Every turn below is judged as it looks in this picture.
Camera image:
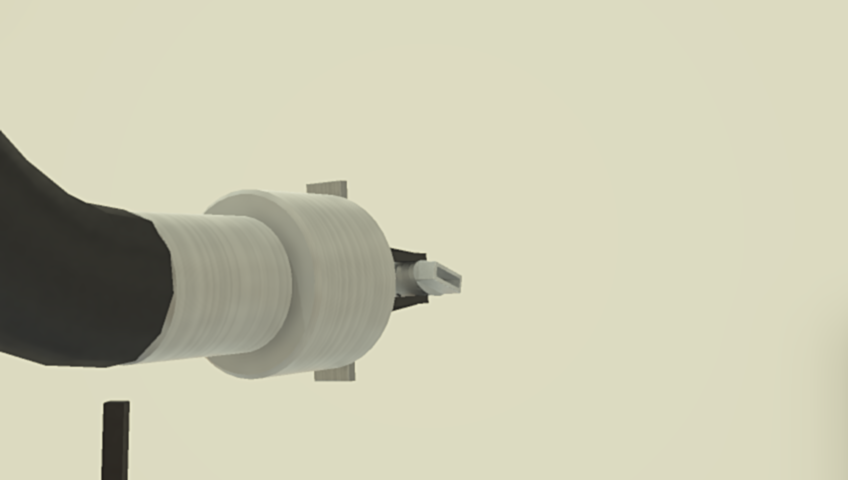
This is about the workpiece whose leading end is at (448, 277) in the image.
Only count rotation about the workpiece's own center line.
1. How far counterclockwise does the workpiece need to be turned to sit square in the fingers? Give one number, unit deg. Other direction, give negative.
16.5
